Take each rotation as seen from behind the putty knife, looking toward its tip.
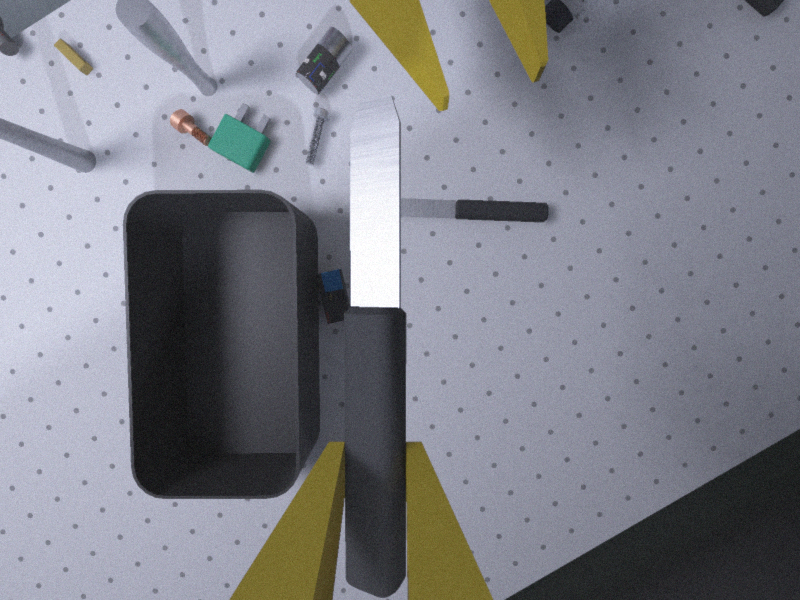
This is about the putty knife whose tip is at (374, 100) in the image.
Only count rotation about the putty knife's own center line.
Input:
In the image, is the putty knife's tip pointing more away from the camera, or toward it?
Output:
Away
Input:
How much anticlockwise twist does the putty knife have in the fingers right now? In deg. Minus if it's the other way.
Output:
26.0
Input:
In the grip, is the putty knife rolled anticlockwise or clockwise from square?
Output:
Anticlockwise
